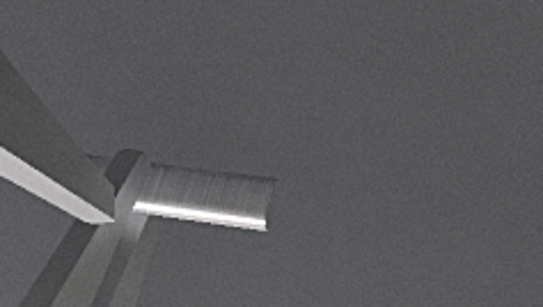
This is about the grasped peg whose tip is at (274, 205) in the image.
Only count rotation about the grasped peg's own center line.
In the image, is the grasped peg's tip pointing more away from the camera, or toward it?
toward
